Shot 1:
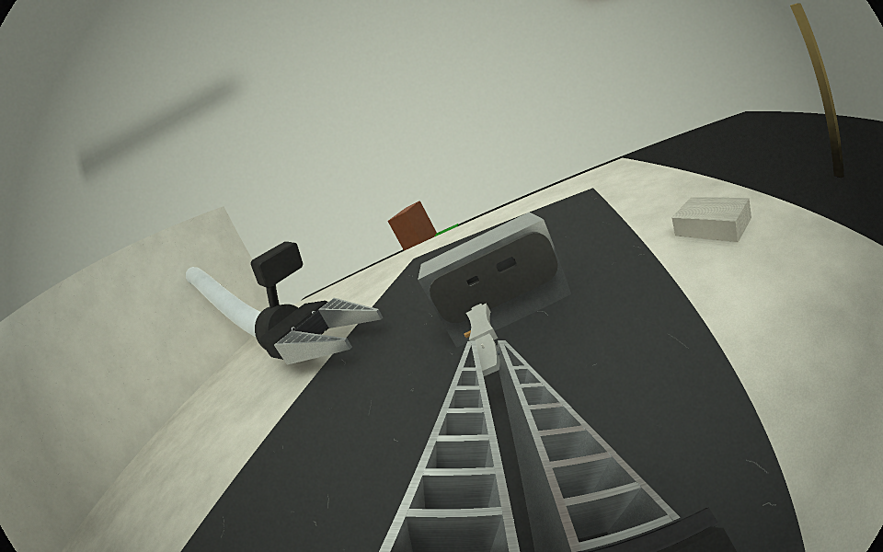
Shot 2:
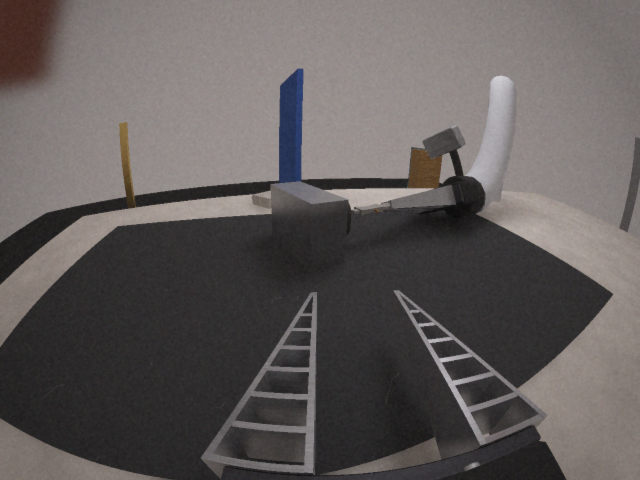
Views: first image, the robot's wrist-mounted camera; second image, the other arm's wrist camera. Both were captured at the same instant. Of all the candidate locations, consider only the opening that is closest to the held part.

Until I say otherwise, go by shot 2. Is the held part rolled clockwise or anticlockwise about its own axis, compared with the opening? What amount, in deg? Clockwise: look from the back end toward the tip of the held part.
anticlockwise, 2°

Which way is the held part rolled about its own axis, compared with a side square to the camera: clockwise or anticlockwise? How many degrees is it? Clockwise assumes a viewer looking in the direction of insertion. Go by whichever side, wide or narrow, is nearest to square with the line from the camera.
Can't tell exactly from this view: probably between 7° anticlockwise and 70° anticlockwise. I'd look again from closer, or from another side.

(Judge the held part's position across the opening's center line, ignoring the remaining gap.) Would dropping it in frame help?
No

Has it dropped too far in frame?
Yes

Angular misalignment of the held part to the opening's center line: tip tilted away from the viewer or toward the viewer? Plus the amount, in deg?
away, 1°

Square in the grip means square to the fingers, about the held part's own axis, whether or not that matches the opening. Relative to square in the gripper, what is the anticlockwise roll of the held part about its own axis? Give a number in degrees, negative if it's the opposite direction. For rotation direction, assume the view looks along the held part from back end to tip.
28
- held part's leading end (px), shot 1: [477, 307]
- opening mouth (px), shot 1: [472, 281]
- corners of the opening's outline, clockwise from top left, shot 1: [466, 280], [476, 275], [479, 281], [469, 286]
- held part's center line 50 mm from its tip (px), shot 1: [486, 353]
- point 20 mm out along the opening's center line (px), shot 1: [476, 292]
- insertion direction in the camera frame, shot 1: [0.00, -0.33, 0.95]
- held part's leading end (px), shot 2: [352, 212]
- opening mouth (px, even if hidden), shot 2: [332, 206]
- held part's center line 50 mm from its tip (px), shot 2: [387, 206]
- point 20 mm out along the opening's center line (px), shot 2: [349, 204]
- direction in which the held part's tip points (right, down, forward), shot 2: [-0.87, 0.20, -0.45]
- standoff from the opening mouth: 23.2 mm
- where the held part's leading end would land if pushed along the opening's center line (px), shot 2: [334, 214]
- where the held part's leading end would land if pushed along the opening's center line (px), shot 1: [473, 293]
